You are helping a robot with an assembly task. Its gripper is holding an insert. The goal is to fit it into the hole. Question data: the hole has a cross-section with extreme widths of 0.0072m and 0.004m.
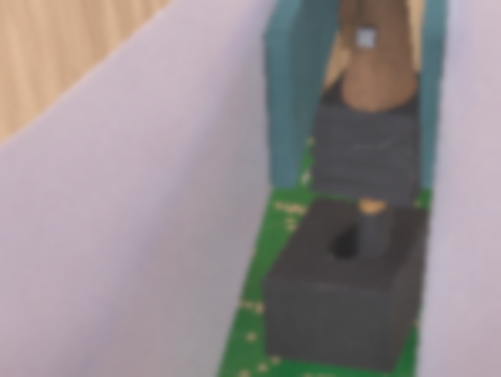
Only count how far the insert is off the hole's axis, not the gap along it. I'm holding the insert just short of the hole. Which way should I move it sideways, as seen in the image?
Left.
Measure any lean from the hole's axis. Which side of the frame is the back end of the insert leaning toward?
Right
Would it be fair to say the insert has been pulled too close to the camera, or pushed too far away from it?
pulled
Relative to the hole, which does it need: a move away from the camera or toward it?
away
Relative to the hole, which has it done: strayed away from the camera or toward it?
toward
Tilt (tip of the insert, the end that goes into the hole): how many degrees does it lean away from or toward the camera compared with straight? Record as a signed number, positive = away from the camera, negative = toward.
-2°
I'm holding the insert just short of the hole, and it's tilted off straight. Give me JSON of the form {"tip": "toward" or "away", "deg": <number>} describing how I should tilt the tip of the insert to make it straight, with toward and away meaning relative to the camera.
{"tip": "away", "deg": 2}
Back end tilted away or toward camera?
away
